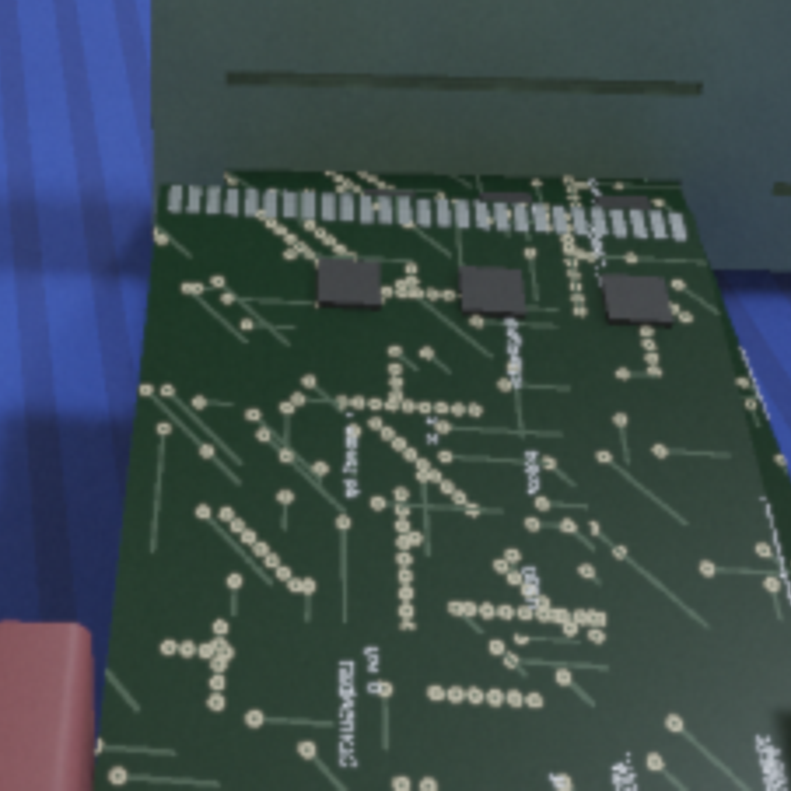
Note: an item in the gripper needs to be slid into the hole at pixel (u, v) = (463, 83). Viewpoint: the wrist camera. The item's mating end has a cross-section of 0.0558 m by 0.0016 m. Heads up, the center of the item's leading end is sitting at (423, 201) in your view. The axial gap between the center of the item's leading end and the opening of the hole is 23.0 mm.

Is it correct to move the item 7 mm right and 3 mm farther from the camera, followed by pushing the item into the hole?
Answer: Not yet. Swing the item's tail end 4 degrees right and 6 degrees closer to the camera, pivoting on its leading end. Then make that move, and slide it straight in.
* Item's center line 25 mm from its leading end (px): (437, 403)
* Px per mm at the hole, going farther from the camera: 6.7
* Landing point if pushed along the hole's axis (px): (402, 73)
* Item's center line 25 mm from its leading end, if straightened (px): (452, 382)
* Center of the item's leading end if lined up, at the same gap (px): (491, 213)
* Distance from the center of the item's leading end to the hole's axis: 7 mm
